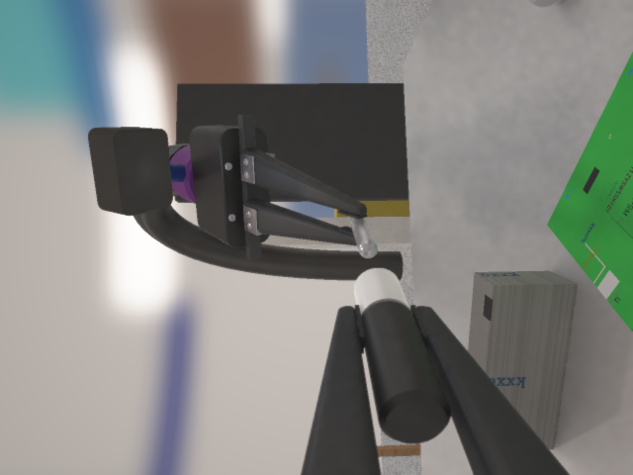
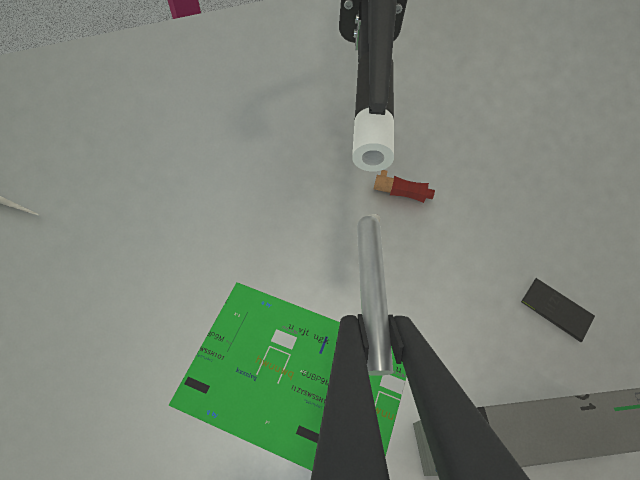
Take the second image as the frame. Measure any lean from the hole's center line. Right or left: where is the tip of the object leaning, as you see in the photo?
left

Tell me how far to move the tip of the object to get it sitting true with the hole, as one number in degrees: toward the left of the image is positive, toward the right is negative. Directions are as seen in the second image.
-5°

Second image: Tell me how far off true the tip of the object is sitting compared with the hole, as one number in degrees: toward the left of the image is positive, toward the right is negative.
5°

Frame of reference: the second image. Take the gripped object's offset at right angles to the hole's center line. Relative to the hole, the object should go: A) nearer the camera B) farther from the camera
A

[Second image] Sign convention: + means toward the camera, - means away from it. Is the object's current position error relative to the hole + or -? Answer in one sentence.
The error is -.

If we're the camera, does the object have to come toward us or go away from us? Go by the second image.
toward us

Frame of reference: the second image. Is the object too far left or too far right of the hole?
left
